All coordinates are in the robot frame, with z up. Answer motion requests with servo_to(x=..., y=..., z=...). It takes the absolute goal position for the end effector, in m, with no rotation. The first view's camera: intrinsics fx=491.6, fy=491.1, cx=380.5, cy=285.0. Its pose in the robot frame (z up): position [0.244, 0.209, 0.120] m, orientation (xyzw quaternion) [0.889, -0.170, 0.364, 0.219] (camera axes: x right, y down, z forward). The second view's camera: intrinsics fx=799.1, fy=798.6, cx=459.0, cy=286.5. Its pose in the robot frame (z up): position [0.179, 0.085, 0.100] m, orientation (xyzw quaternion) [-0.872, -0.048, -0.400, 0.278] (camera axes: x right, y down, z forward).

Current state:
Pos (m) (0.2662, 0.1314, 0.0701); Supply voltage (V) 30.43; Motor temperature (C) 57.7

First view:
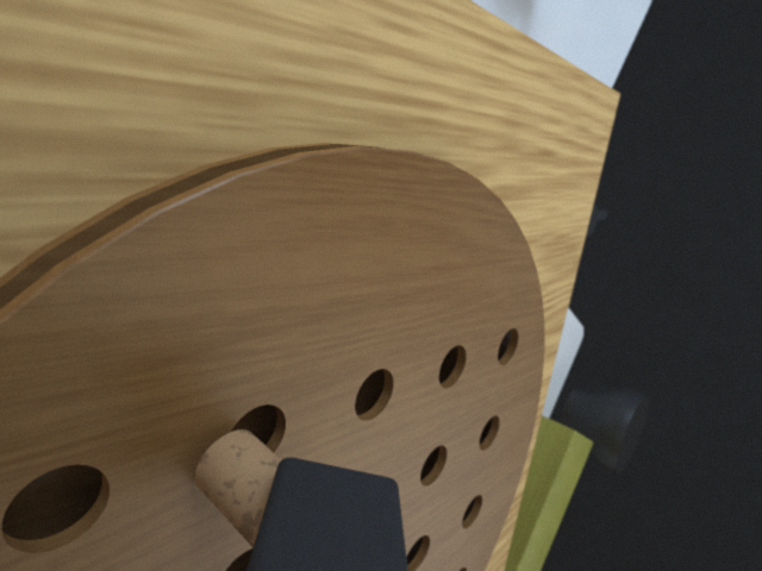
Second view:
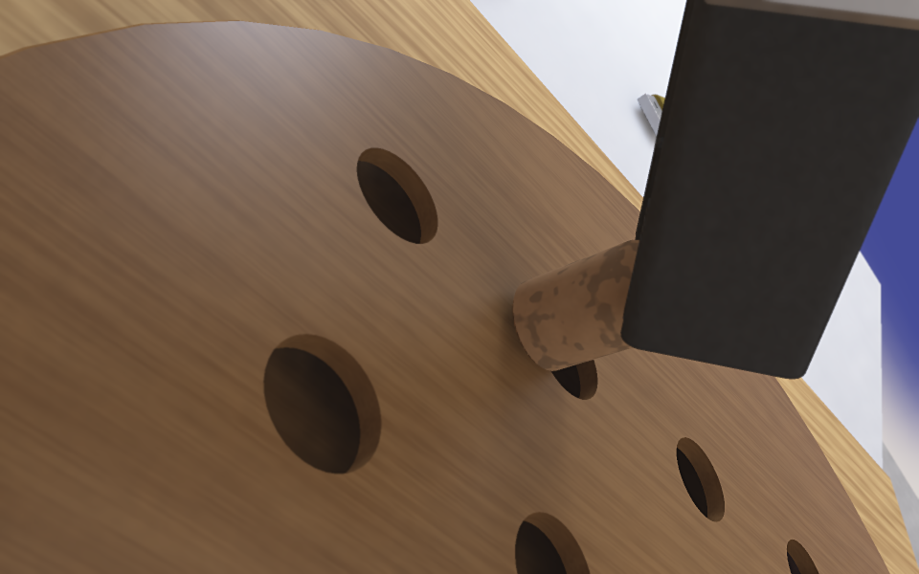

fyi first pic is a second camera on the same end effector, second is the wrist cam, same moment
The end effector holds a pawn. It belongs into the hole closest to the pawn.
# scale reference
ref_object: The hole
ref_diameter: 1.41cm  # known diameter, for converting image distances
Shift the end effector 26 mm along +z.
servo_to(x=0.2662, y=0.1314, z=0.0961)
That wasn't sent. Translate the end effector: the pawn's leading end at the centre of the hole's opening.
servo_to(x=0.2738, y=0.1296, z=0.0691)
